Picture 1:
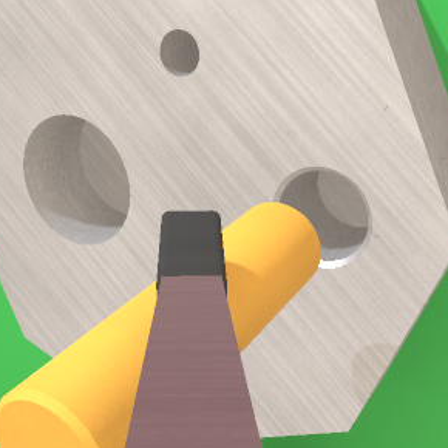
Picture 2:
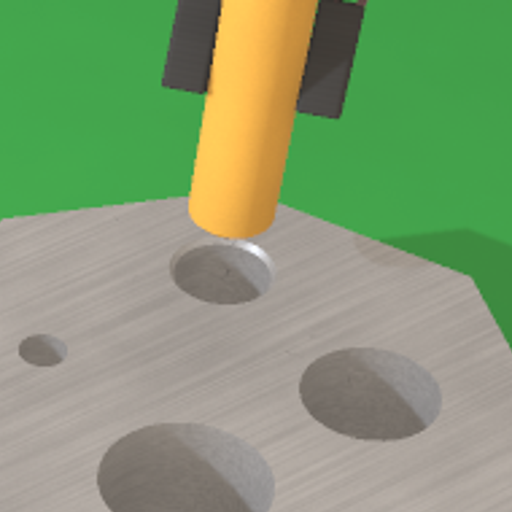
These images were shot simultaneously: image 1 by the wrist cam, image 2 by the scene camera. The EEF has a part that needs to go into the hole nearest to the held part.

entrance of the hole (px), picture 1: (320, 218)
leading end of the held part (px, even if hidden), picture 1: (280, 243)
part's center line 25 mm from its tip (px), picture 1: (227, 291)
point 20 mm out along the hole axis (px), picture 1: (286, 246)
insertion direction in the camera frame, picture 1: [0.51, -0.33, 0.80]
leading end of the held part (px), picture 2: (230, 214)
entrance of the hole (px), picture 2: (222, 270)
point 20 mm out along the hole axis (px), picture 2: (231, 203)
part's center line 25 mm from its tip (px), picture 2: (246, 128)
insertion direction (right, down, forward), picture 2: [0.02, 0.69, 0.72]
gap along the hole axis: 18 mm
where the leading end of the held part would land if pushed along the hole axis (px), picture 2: (222, 275)
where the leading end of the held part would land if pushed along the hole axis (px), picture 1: (311, 217)
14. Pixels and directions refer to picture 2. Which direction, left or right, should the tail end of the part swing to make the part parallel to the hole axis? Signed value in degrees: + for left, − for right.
+2
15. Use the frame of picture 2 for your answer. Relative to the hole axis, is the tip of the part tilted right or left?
left
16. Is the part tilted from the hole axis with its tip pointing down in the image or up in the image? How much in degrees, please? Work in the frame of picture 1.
2 deg up
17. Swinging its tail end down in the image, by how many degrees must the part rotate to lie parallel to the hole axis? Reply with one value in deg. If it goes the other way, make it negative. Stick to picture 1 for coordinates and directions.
-2
